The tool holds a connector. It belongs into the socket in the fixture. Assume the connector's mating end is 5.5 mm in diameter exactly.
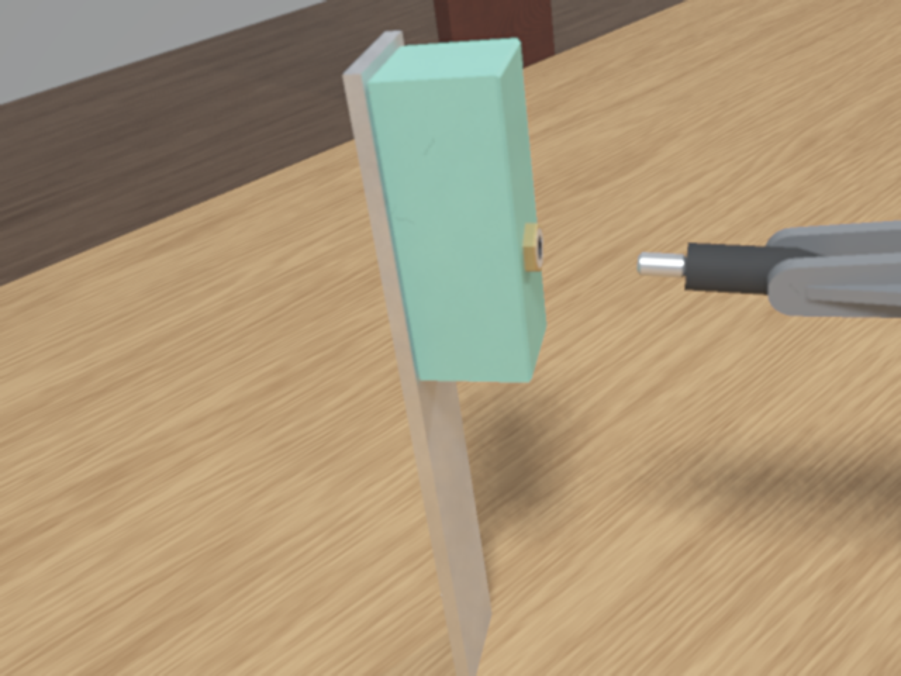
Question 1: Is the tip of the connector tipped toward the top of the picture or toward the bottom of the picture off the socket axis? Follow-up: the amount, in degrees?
4 degrees up
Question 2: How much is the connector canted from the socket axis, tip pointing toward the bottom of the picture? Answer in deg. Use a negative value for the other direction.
-4
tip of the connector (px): (637, 263)
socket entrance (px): (539, 247)
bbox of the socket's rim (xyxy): [537, 235, 541, 260]
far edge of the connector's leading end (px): (638, 263)
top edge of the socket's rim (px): (539, 235)
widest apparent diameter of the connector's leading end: 16 px
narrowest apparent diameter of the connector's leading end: 1 px
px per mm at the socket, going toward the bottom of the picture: 4.2
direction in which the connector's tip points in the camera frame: [-0.97, -0.07, 0.25]
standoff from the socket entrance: 23 mm
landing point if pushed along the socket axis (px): (541, 264)
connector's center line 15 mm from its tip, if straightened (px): (704, 263)
